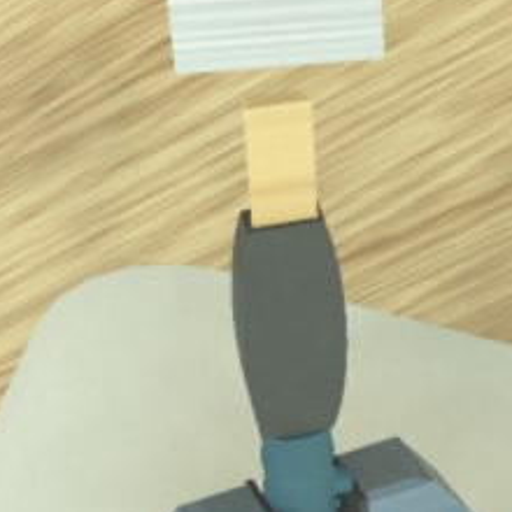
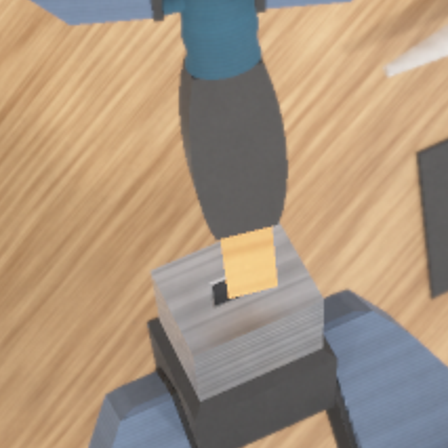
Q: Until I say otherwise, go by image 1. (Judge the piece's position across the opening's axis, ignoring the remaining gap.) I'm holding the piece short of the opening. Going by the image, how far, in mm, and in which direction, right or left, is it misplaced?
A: 0.7 mm, left
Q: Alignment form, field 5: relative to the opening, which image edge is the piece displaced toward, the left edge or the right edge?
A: Left edge
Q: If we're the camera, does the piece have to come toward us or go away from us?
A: away from us
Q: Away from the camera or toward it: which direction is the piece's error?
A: Toward the camera.
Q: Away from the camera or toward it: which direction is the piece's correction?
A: Away from the camera.
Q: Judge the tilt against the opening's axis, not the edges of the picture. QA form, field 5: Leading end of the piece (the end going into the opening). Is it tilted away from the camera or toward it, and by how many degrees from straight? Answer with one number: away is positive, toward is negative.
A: -8°
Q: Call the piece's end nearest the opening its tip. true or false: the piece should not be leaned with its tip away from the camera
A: false
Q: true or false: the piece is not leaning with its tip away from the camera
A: true
